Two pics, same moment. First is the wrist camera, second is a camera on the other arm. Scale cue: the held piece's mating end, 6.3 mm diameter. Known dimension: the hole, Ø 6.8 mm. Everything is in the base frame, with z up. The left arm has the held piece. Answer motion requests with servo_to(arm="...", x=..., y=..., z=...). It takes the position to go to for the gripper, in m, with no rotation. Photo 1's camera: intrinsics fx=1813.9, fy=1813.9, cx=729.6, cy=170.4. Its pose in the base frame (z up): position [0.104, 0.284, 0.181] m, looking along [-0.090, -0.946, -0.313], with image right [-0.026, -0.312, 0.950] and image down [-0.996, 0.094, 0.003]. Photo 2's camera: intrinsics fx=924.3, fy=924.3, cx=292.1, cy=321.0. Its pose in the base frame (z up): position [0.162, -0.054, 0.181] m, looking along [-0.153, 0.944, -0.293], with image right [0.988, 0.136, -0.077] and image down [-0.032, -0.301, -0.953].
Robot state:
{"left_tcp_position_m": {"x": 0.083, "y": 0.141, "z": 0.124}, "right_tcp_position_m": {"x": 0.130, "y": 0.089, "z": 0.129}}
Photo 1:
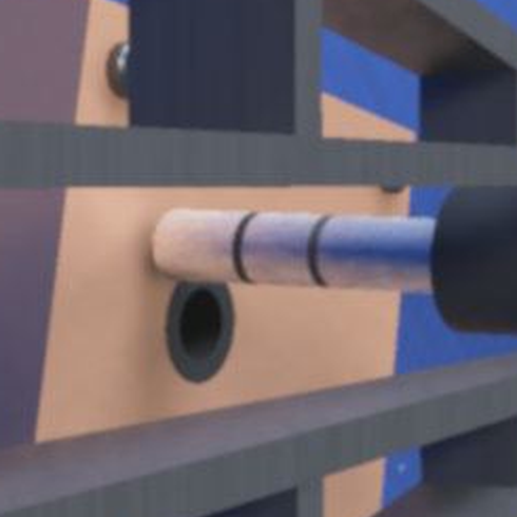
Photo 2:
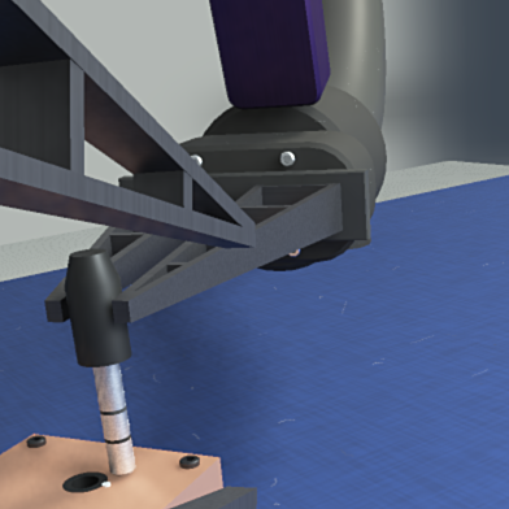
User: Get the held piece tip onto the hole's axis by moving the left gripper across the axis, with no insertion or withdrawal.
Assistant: servo_to(arm="left", x=0.075, y=0.136, z=0.124)

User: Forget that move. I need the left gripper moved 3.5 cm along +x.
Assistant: servo_to(arm="left", x=0.118, y=0.141, z=0.124)
